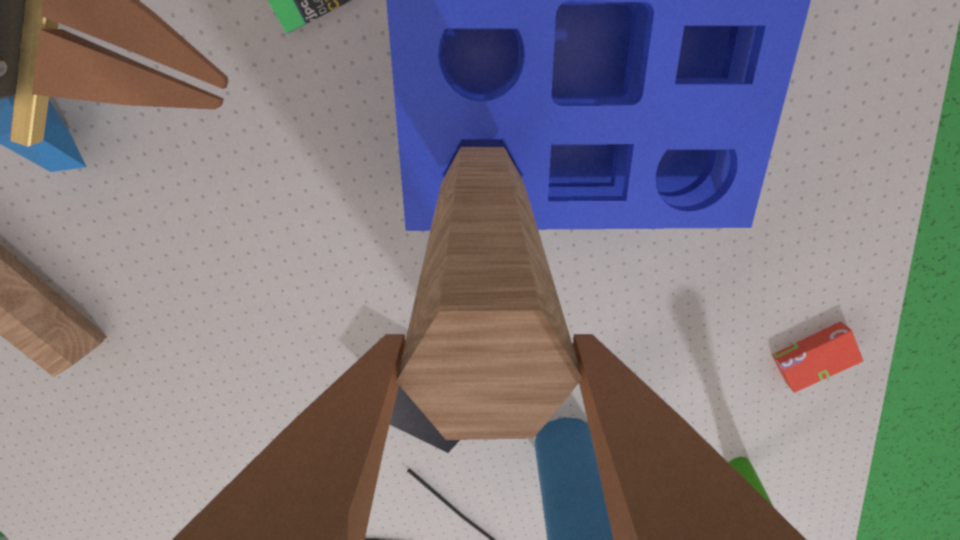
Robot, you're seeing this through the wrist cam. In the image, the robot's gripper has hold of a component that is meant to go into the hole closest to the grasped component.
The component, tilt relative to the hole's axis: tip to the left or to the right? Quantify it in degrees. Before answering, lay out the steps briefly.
Tip at (482, 183)
50 mm back along its center line: (484, 223)
If it were straight, that would be at (484, 222)
The difference has a component of 0.0 px to the left
At about 2.75 px/mm, that's 0.0 / 2.75 = 0.0 mm
Its back end leans asin(0.0 / 50) = 0° that way
=> 0 deg

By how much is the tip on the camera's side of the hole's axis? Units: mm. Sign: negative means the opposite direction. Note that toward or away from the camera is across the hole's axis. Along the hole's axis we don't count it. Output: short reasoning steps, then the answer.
Tip at (482, 183), hole at (482, 174)
Gap along the axis ≈ 15.5 mm
Pushed straight in, it lands at (482, 174)
Its miss has a component of 0.0 px nearer to the camera
Scale that way ≈ 2.03 px/mm
Offset = 0.0 / 2.03 = 0.0 mm
=> 0.0

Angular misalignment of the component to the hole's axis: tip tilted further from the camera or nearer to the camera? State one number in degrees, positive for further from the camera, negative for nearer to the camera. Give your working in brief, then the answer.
If it were straight, the component would be seen about 16° from end-on
It's seen about 17° from end-on
Its back end leans 17 - 16 = 1° further from the camera, so its tip points nearer to the camera
=> -1

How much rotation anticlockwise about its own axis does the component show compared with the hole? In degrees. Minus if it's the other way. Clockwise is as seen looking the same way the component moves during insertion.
0

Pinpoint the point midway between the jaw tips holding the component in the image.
(489, 342)

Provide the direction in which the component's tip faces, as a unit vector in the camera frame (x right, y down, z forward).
[-0.02, -0.45, 0.89]
